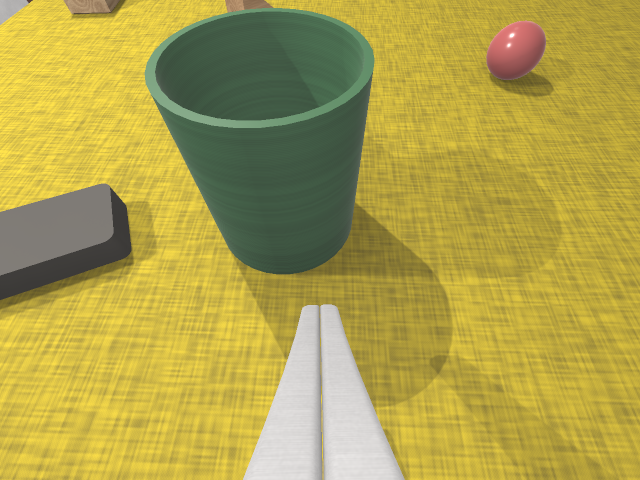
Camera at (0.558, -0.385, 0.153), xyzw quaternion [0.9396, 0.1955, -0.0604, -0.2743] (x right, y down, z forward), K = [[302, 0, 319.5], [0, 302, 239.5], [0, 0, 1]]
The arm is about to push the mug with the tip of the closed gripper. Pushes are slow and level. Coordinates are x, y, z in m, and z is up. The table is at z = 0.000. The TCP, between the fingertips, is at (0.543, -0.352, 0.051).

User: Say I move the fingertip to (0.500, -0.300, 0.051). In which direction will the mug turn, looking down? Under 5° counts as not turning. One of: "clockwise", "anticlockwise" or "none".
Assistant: none

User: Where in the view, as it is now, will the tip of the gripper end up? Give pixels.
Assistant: (281, 175)

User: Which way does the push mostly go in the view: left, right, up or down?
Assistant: up

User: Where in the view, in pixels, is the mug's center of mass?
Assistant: (273, 161)

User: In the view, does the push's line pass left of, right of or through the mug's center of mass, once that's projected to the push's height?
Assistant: Through it

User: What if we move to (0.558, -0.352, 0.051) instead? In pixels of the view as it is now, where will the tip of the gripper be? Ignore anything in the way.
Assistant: (360, 327)
